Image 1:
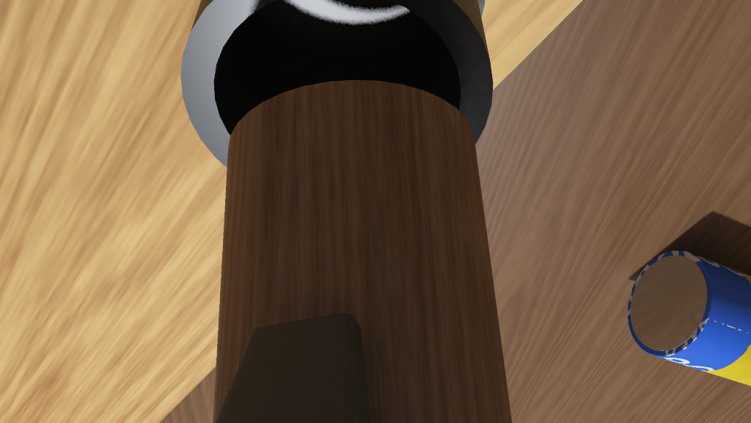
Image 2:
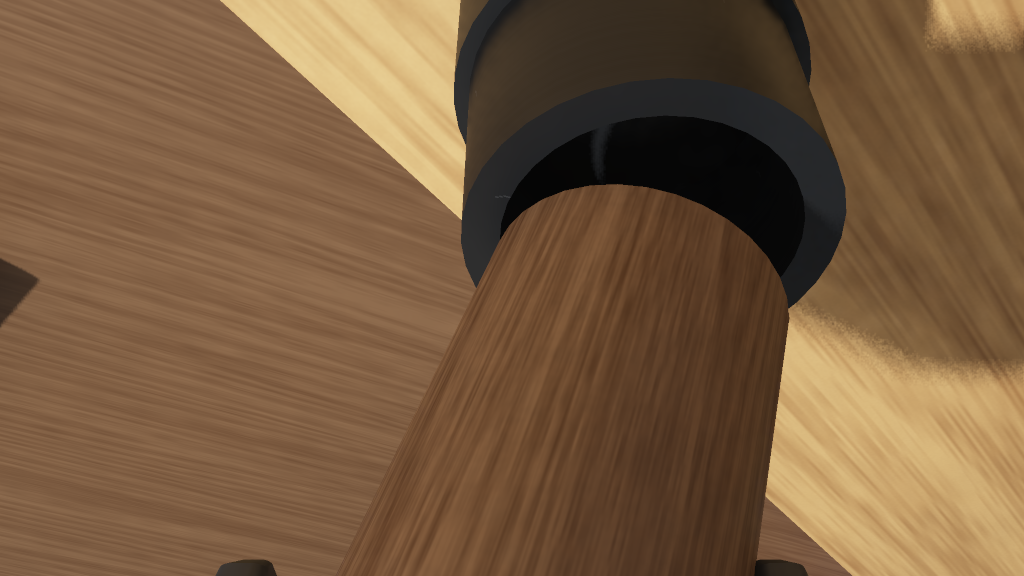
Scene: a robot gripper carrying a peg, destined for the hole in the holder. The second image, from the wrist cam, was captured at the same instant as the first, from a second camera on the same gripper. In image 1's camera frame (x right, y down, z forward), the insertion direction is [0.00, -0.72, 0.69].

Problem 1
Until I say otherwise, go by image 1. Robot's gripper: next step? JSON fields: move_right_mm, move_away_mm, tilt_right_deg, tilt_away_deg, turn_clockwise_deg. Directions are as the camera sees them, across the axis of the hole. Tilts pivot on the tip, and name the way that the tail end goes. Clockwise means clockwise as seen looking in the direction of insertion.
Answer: {"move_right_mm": -2.2, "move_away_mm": -1.7, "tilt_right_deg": -4, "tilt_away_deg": -17, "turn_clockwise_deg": 0}
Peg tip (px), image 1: (352, 155)
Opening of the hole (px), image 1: (338, 102)
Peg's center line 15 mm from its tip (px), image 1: (356, 263)
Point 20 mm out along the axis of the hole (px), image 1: (331, 209)
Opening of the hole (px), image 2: (650, 239)
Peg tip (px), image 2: (633, 306)
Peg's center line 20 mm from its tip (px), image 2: (587, 457)
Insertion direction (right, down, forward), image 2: [0.00, -0.72, 0.69]
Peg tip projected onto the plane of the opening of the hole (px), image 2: (627, 249)
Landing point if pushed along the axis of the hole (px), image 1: (353, 113)
